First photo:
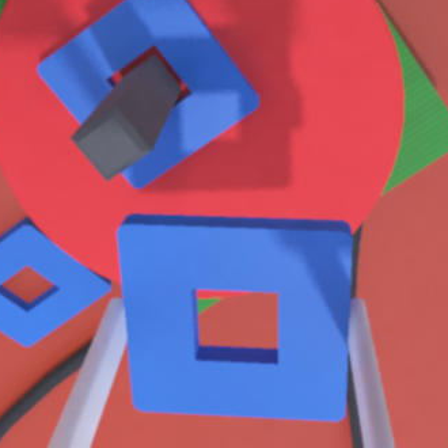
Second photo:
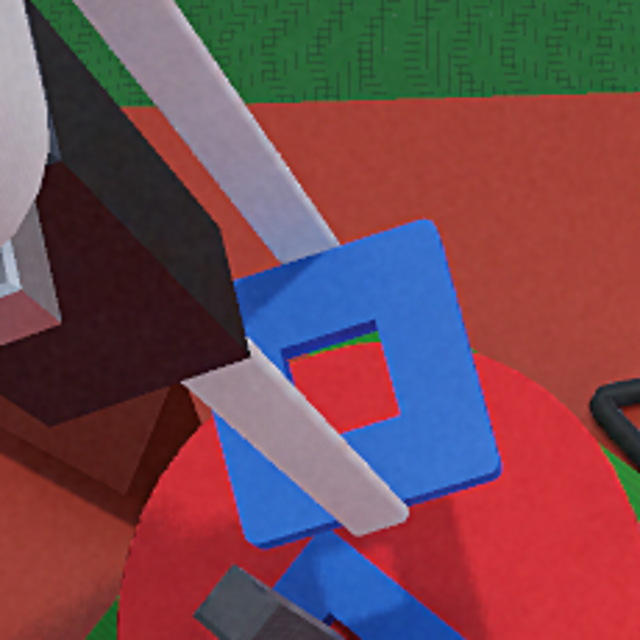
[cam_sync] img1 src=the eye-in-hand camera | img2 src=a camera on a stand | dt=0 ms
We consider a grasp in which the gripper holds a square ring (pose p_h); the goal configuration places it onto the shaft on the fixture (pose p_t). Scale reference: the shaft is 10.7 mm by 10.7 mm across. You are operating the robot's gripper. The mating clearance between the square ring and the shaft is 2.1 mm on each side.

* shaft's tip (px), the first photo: (109, 146)
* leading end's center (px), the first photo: (238, 312)
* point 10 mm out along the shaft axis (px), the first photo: (96, 165)
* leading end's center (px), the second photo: (347, 391)
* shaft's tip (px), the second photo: (232, 607)
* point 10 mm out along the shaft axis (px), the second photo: (204, 591)
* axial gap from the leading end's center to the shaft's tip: 0.94 cm
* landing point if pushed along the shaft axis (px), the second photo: (367, 414)
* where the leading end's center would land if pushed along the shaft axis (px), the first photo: (240, 286)
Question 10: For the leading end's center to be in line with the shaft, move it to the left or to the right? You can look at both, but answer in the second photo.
left
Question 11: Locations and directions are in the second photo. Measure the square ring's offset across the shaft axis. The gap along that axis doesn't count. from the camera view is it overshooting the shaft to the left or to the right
to the right
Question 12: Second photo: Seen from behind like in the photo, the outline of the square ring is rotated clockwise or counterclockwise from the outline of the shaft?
clockwise
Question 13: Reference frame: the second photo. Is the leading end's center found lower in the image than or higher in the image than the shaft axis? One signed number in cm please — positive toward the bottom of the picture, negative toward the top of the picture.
-2.96
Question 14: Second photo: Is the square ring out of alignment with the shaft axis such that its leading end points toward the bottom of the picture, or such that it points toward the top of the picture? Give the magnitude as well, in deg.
up, 4°
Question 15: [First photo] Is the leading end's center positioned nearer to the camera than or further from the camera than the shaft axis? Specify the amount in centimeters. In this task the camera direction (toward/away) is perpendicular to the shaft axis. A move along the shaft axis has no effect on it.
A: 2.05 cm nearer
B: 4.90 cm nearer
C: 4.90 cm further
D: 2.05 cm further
D
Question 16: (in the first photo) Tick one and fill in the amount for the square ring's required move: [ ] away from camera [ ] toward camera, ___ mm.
Toward camera, 20.5 mm
